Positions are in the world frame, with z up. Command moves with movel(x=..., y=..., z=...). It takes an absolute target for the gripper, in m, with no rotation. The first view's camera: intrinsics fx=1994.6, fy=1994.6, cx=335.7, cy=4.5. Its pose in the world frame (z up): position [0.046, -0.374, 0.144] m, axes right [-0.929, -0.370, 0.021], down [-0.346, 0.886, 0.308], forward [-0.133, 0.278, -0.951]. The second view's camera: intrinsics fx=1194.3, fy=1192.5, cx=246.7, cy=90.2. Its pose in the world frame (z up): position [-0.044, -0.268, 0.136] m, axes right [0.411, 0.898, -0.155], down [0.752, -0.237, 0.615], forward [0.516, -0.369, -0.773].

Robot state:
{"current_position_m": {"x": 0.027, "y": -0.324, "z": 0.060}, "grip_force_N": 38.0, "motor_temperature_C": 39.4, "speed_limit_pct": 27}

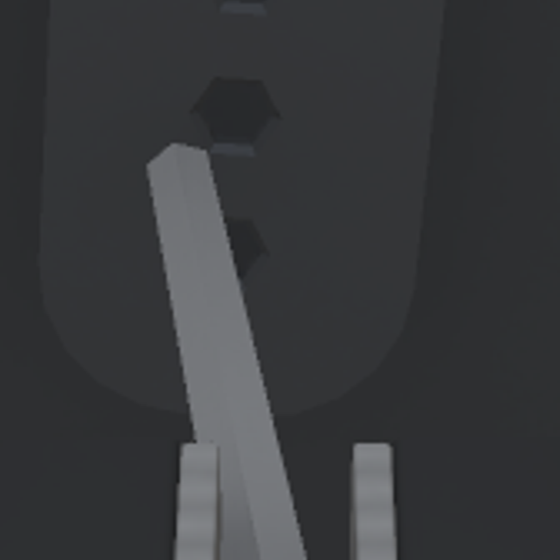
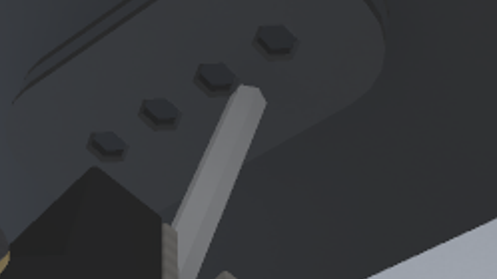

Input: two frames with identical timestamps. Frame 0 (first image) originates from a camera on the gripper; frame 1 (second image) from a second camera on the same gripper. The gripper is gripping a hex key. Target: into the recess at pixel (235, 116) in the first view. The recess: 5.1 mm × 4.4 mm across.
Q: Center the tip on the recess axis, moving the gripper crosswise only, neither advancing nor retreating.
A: movel(x=0.025, y=-0.328, z=0.060)
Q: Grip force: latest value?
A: 38.0 N
